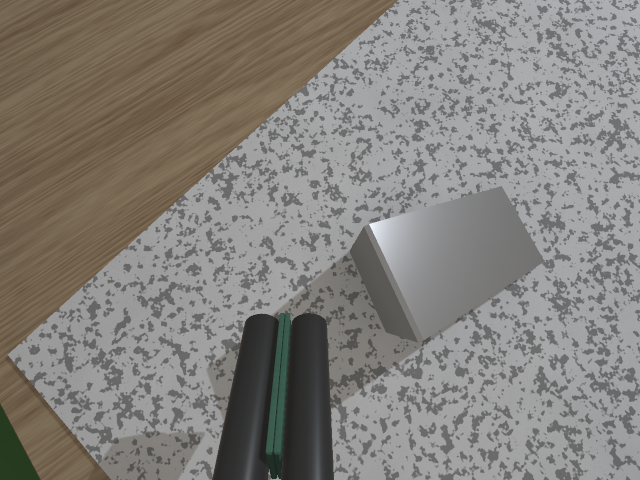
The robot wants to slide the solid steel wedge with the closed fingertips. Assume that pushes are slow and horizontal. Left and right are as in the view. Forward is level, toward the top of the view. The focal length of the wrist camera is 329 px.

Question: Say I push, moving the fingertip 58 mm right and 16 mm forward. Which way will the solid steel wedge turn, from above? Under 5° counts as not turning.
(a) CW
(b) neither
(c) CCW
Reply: c

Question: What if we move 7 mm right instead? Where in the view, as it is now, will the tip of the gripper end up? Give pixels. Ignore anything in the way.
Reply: [307, 327]

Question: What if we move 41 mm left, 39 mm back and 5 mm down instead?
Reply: [160, 449]

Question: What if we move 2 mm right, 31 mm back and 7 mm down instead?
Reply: [291, 420]
